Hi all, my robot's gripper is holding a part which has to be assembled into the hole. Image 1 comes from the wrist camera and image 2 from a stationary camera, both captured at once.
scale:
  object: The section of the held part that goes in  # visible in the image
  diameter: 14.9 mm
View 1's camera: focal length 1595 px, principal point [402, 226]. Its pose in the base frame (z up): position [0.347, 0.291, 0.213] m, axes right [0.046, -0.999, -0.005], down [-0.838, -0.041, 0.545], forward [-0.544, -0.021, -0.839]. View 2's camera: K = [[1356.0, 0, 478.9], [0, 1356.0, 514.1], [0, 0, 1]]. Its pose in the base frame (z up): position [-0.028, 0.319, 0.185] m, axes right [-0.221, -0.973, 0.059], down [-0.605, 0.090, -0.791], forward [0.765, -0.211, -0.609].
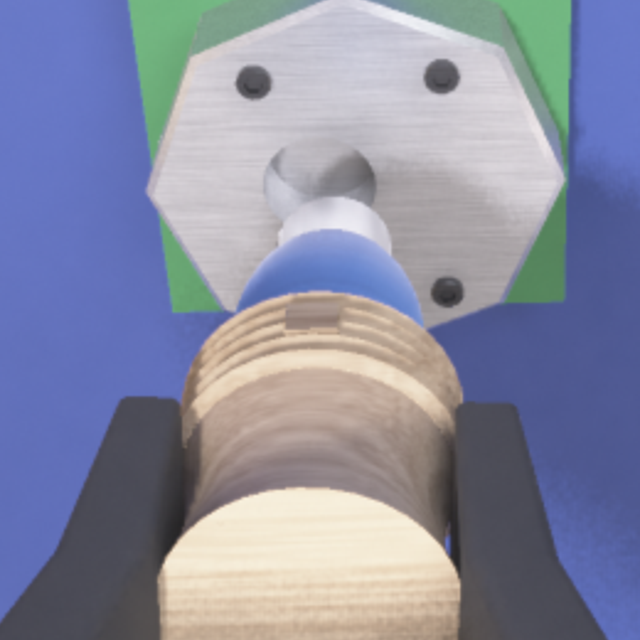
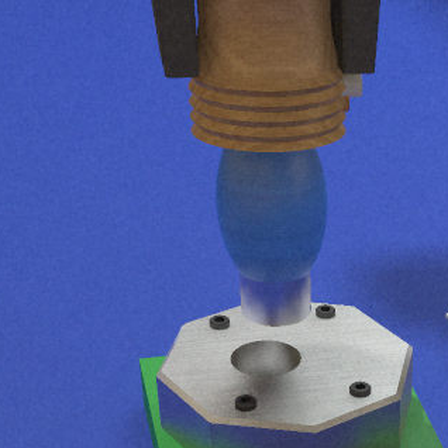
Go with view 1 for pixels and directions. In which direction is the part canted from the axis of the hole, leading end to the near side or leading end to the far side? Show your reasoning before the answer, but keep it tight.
If it were straight, the part would be seen about 34° from end-on
It's seen about 28° from end-on
Its rear end leans 34 - 28 = 6° to the near side, so its leading end points to the far side
=> Far side

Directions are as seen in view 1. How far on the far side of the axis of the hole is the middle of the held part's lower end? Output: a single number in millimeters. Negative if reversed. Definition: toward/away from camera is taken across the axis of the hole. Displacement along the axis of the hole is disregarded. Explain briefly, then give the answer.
View 1: leading end at [334, 245], hole at [319, 186]
View 2: leading end at [276, 313], hole at [265, 358]
Let g be the gap along the axis, d the offset away from view 1's camera, and s the offset to the right in view 1
s ≈ 2.6 mm
In view 1 it looks 7.5 mm out along the axis: 0.53 g + 0.85 d - 0.01 s = 7.5
In view 2 it looks 9.6 mm out along the axis: 0.86 g - 0.52 d + 0.01 s = 9.6
Solving: g = 12.0 mm, d = 1.4 mm
=> 1.4
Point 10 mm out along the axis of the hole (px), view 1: [316, 226]
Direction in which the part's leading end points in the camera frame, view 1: [-0.01, -0.45, 0.89]
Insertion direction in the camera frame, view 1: [0.00, -0.54, 0.84]
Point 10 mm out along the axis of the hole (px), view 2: [264, 318]
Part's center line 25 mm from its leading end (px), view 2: [271, 200]
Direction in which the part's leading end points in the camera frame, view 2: [-0.04, 0.85, 0.52]
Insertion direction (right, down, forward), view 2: [-0.06, 0.79, 0.61]
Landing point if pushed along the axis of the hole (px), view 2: [278, 361]
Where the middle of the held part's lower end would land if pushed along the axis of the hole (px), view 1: [338, 196]
